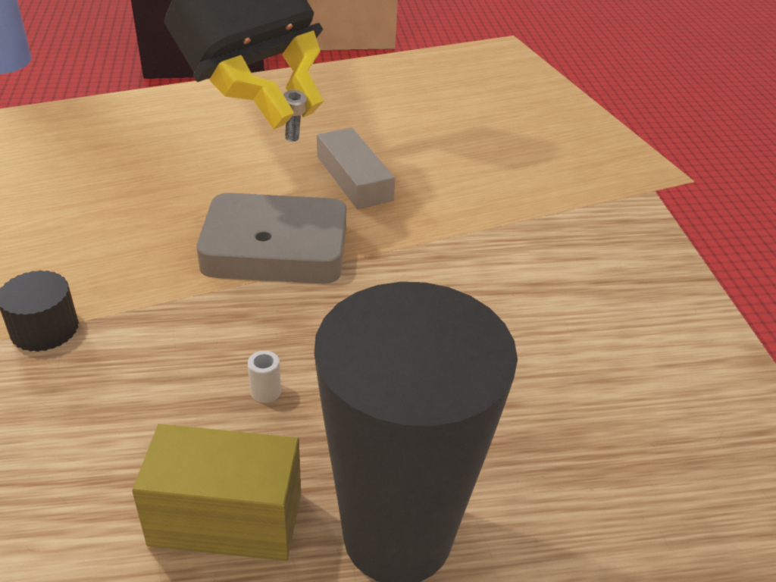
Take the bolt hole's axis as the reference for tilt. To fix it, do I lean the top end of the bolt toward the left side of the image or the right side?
Left side
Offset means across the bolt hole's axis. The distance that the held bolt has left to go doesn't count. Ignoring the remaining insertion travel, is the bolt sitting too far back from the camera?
Yes.
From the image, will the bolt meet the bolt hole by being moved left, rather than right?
Yes
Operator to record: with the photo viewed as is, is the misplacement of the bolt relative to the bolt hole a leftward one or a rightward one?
Rightward
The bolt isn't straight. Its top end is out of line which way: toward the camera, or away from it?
toward
